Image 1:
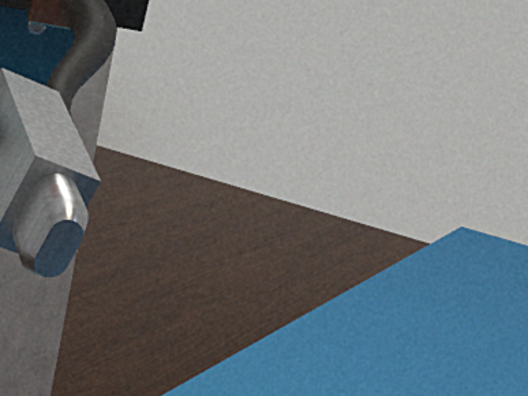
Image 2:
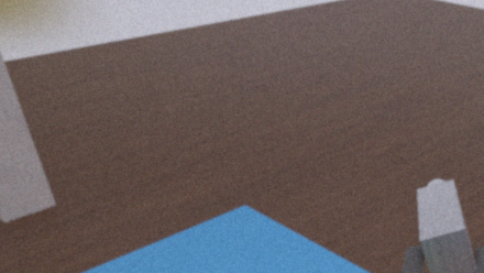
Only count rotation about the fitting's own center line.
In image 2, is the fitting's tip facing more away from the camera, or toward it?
away

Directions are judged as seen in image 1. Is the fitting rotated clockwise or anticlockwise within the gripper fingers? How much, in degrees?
16 degrees clockwise

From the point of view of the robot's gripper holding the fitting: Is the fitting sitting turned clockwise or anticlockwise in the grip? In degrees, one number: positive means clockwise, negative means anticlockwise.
-16
